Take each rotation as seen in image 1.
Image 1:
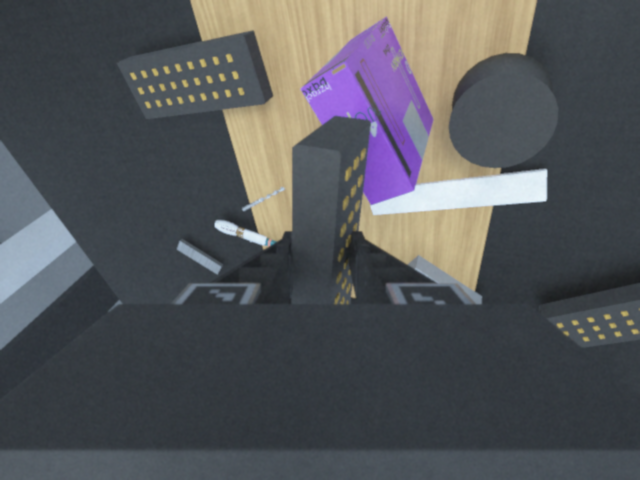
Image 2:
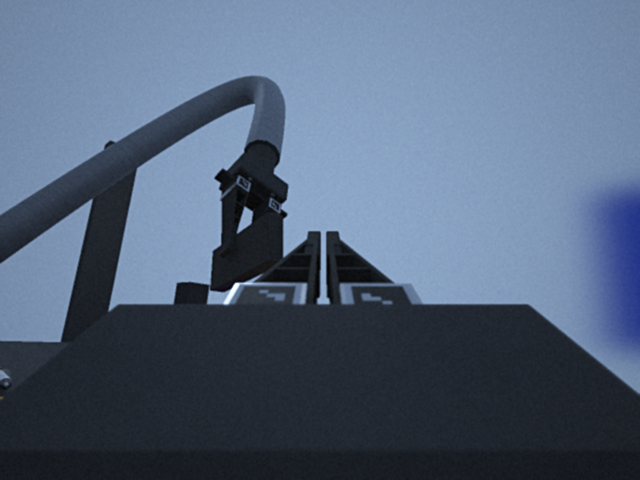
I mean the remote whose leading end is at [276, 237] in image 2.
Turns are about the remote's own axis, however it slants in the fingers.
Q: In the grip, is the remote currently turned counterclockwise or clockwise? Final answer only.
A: Clockwise
